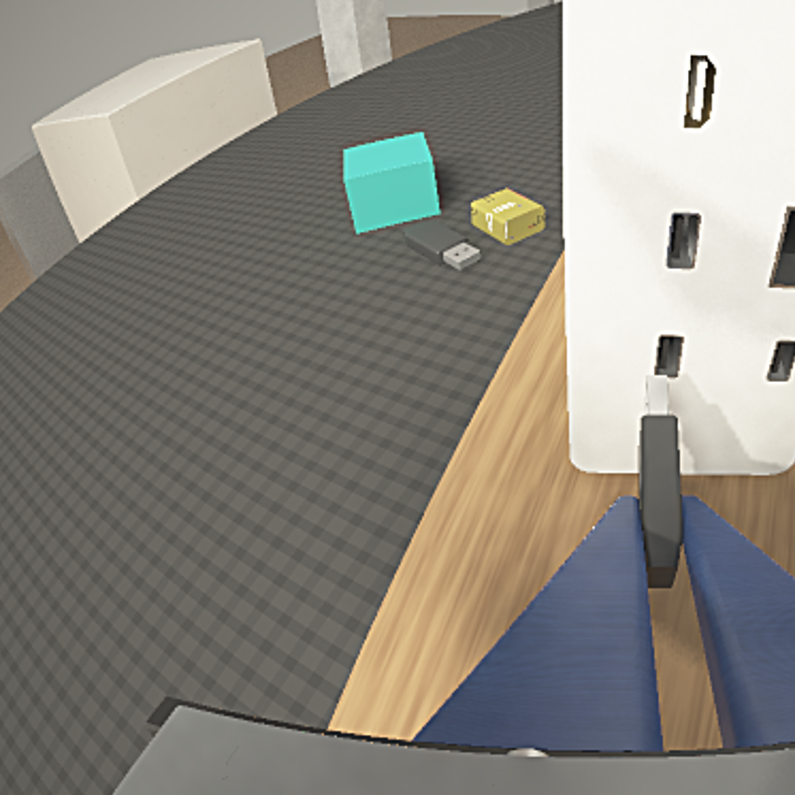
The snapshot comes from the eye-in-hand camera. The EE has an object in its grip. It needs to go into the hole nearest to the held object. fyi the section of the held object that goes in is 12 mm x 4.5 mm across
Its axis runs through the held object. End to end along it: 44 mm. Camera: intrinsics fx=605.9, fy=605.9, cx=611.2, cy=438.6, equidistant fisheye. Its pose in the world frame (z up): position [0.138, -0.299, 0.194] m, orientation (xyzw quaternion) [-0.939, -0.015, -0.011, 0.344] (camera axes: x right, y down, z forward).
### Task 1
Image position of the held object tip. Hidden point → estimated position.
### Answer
(655, 390)

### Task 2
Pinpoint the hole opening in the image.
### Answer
(668, 356)

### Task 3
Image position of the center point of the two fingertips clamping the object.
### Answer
(657, 505)

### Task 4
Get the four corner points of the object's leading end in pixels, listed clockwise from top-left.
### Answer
(646, 374), (667, 374), (663, 406), (644, 405)

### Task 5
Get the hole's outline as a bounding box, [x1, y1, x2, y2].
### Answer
[655, 336, 682, 376]

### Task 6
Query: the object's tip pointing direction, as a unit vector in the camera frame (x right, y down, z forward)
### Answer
[0.01, -0.85, 0.53]

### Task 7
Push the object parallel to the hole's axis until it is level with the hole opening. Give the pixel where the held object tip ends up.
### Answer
(653, 361)

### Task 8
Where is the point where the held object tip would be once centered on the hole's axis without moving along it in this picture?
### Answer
(671, 386)

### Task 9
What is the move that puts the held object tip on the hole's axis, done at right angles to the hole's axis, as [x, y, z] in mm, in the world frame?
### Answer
[3.5, 0.1, 1.5]

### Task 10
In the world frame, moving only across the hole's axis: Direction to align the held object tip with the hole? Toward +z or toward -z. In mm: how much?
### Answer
+z, 1.5 mm

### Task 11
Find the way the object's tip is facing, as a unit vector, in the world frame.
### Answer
[-0.01, 0.99, 0.14]

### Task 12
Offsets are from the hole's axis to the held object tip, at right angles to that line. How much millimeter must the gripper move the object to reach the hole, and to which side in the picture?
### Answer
3.7 mm to the right

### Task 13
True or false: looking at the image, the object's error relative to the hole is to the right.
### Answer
False

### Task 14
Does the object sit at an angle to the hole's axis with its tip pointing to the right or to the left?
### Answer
Right

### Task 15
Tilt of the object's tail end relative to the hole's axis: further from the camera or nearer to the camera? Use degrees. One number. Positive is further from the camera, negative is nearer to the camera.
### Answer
8

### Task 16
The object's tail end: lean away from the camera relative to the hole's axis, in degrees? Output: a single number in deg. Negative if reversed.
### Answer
8

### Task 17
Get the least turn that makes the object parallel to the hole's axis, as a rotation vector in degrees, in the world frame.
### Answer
[-8, 0, 1]

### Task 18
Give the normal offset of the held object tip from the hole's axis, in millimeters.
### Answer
3.8 mm
